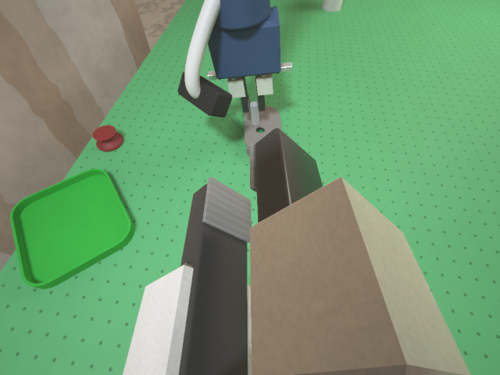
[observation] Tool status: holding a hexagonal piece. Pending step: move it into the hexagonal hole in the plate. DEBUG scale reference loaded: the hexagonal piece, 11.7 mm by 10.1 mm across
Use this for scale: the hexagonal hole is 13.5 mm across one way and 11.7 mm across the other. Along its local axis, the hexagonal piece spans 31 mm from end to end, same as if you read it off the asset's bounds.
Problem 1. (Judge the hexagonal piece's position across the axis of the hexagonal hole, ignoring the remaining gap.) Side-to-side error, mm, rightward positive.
-6.8 mm

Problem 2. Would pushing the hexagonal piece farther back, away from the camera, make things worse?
Yes

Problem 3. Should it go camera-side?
Yes.

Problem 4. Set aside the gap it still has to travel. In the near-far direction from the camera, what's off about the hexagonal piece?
It's too far from the camera.

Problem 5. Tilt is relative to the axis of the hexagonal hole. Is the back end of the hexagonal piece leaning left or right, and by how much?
Left, 6.3°
